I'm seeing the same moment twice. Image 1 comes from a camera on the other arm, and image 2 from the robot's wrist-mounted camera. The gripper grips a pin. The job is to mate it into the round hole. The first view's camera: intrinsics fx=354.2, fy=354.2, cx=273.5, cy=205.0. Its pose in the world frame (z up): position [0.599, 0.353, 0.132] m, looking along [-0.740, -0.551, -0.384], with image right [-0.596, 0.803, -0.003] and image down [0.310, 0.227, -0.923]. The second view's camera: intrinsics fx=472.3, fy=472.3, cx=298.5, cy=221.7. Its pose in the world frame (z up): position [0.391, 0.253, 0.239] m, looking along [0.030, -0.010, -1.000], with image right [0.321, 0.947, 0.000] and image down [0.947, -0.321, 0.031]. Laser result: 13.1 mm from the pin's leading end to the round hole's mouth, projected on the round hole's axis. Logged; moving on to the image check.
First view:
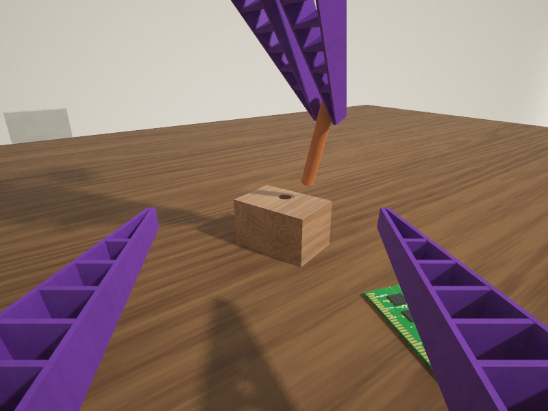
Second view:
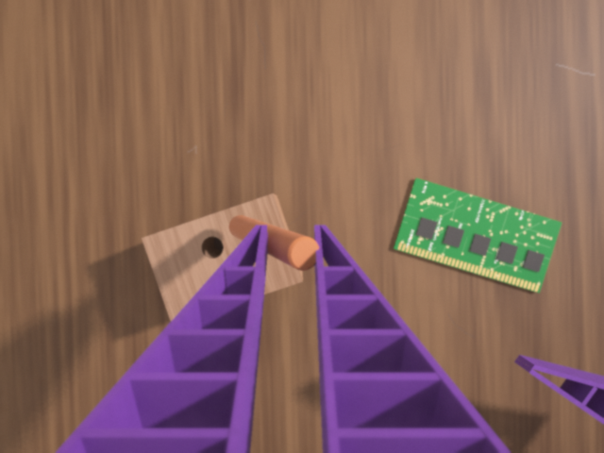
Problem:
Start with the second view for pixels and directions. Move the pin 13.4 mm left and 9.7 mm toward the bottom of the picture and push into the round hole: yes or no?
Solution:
No. Swing the pin's rear end 21 degrees left and 4 degrees toward the top of the picture, pivoting on its tip. Then make that move, and slide it straight in.
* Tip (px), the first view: (307, 182)
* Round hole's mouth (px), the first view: (285, 197)
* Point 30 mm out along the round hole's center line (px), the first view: (285, 157)
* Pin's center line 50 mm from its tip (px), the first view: (324, 120)
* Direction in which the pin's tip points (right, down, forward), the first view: [-0.15, 0.73, 0.67]
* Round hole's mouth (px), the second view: (212, 247)
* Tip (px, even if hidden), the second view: (239, 226)
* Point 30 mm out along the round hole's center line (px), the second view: (197, 254)
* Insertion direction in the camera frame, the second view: [0.00, -0.03, 1.00]
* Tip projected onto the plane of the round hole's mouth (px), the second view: (243, 225)
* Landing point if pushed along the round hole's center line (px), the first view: (306, 199)

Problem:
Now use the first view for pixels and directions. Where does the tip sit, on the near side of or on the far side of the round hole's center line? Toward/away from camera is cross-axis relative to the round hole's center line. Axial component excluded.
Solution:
Near side

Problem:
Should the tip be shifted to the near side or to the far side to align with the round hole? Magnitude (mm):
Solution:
Far side, 4.5 mm
